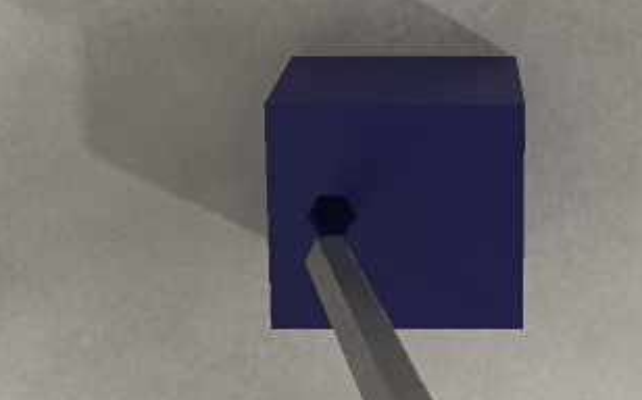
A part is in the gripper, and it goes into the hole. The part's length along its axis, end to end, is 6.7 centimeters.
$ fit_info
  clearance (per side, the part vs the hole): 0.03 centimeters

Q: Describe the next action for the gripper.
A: Tilt the part's back end 17° left and 12° away from the camera, pivoting on its tip. Move the part 1.2 mm left and 1.3 mm towards the camera. Then push it straight in.
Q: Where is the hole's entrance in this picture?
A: (331, 217)
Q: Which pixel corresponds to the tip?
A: (328, 256)
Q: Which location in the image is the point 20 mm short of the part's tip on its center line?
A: (357, 317)
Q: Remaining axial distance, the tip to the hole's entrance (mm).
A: 9.0 mm
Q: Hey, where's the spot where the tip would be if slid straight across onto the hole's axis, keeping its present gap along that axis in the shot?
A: (322, 246)
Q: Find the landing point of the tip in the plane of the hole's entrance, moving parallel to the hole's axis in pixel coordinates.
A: (336, 226)
